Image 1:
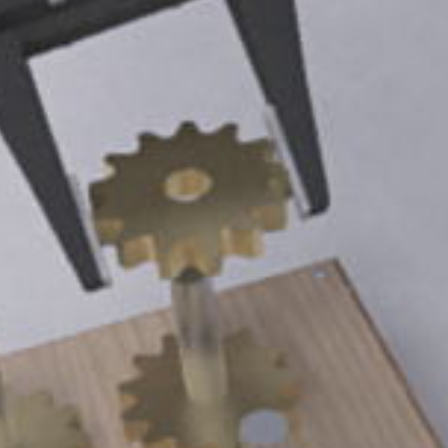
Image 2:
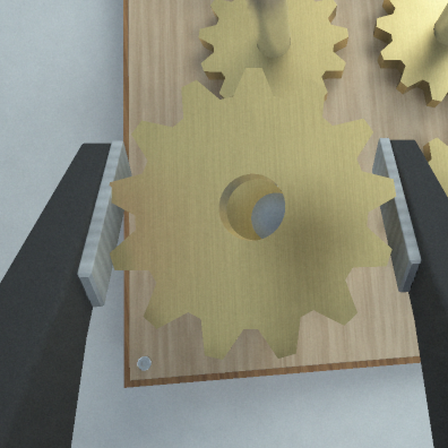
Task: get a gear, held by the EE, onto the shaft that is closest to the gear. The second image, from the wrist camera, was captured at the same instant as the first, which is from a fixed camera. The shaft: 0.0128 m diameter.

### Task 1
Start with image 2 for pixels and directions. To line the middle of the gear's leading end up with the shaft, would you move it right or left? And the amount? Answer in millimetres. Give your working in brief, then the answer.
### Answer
Leading end at (257, 209), shaft at (276, 217)
Gap along the axis ≈ 22.9 mm
Pushed straight on, it lands at (265, 213)
Its miss has a component of 10.8 px left
Scale that way ≈ 3.88 px/mm
Offset = 10.8 / 3.88 = 2.8 mm
Final answer: right, 2.8 mm
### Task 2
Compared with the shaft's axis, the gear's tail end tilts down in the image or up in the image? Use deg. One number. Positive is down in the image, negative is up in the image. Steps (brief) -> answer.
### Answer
Leading end at (257, 209)
10 mm back along its center line: (252, 206)
If it were straight, that would be at (252, 207)
The difference has a component of 0.1 px up in the image
At about 5.13 px/mm, that's 0.1 / 5.13 = 0.0 mm
Its tail end leans asin(0.0 / 10) = 0° that way
Final answer: 0
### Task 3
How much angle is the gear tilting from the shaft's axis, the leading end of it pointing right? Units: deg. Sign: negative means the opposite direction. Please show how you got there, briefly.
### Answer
Leading end at (257, 209)
10 mm back along its center line: (252, 206)
If it were straight, that would be at (252, 207)
The difference has a component of 0.1 px left
At about 5.09 px/mm, that's 0.1 / 5.09 = 0.0 mm
Its tail end leans asin(0.0 / 10) = 0° that way
Final answer: 0
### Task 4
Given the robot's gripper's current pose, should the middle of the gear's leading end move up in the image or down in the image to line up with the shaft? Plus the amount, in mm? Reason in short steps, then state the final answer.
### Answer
Leading end at (257, 209), shaft at (276, 217)
Gap along the axis ≈ 22.9 mm
Pushed straight on, it lands at (265, 213)
Its miss has a component of 3.8 px up in the image
Scale that way ≈ 3.93 px/mm
Offset = 3.8 / 3.93 = 1.0 mm
Final answer: down, 1.0 mm
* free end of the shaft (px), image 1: (189, 269)
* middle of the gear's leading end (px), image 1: (190, 211)
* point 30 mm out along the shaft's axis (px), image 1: (177, 193)
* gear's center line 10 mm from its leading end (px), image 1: (187, 185)
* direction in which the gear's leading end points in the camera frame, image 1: [0.23, 0.68, 0.70]
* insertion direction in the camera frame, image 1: [0.23, 0.68, 0.70]
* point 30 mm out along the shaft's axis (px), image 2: (267, 212)
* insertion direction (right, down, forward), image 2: [-0.02, 0.20, 0.98]
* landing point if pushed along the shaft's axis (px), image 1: (199, 269)
